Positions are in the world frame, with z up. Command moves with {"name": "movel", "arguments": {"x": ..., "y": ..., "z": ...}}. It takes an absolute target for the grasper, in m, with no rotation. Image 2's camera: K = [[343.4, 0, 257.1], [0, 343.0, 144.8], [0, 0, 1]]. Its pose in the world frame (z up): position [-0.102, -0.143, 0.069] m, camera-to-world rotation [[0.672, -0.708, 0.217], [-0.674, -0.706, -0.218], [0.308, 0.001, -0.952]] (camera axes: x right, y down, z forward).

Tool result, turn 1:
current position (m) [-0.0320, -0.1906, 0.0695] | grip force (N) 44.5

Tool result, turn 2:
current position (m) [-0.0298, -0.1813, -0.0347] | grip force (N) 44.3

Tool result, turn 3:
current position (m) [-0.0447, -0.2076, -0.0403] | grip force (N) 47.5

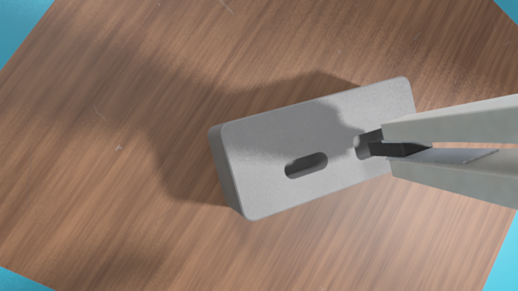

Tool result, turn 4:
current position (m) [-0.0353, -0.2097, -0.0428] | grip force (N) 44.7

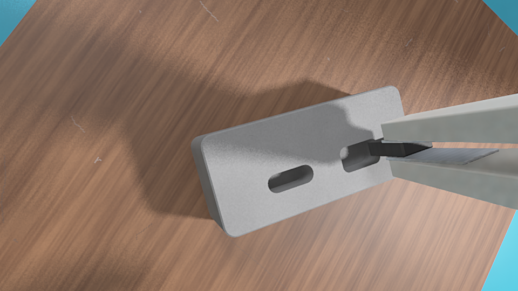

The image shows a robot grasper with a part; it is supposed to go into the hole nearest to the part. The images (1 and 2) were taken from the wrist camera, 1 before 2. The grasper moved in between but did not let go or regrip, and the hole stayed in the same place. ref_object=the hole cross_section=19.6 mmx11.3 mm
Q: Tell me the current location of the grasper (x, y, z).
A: [-0.0353, -0.2097, -0.0428]

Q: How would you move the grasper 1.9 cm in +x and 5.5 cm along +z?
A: {"name": "movel", "arguments": {"x": -0.0163, "y": -0.2097, "z": 0.0122}}

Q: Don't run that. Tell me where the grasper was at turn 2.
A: [-0.0298, -0.1813, -0.0347]
